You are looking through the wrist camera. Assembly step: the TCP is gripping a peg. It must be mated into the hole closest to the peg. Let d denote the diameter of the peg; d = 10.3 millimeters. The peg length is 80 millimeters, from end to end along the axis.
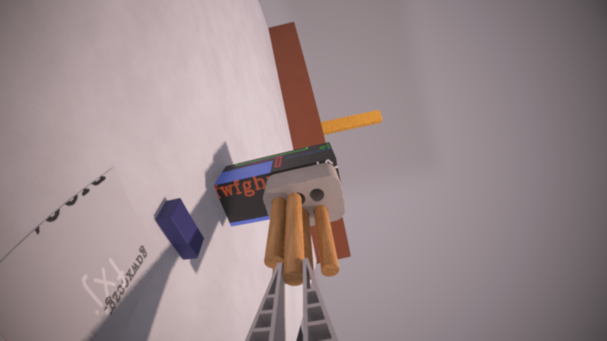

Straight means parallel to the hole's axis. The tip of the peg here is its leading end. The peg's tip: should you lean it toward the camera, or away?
toward
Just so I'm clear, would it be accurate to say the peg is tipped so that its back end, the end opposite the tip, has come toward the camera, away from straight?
Yes
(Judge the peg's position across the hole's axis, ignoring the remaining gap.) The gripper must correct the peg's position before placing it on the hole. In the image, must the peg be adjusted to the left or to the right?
To the right
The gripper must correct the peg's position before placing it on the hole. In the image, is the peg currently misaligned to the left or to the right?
To the left
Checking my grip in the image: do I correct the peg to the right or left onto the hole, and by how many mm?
Right, 2.8 mm
